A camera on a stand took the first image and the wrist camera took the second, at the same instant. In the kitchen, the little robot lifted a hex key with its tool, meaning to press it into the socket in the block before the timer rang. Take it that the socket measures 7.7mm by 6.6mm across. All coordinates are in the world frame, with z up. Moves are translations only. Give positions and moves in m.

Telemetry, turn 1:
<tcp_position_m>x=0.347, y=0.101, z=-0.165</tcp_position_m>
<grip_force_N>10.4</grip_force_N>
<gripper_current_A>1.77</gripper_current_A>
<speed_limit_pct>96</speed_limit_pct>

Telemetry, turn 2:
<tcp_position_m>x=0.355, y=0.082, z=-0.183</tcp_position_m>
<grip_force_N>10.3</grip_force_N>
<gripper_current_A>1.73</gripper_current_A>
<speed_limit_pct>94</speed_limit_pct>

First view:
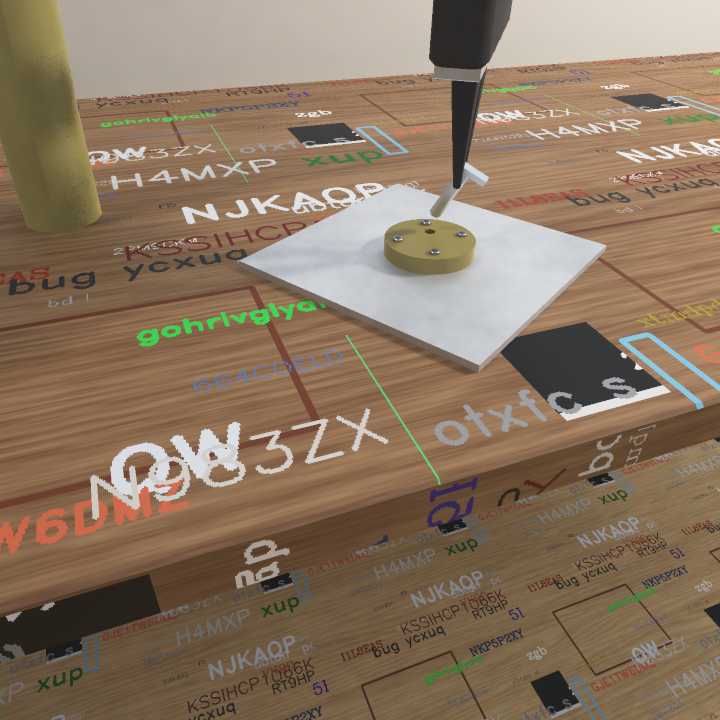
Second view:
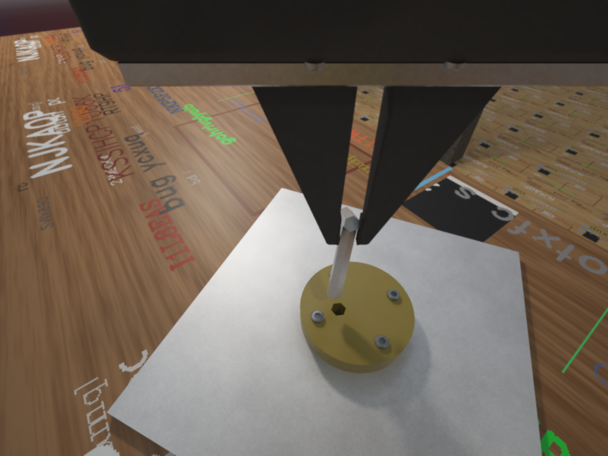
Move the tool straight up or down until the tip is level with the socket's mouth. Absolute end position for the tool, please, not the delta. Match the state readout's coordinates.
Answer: x=0.355, y=0.082, z=-0.194
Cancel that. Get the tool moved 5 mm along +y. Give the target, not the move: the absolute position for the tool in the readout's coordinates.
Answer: x=0.355, y=0.087, z=-0.183
